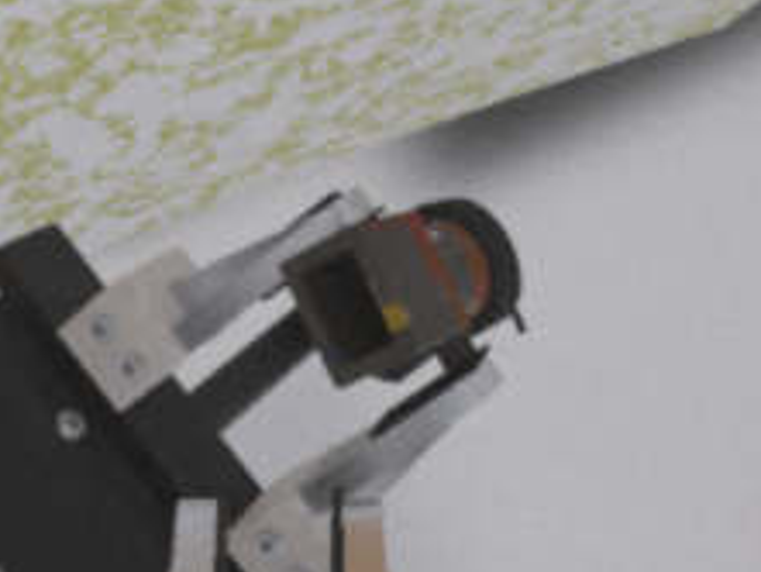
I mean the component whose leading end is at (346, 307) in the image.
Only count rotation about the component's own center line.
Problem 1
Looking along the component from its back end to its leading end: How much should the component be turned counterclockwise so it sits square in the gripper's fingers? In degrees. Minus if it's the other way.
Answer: -9
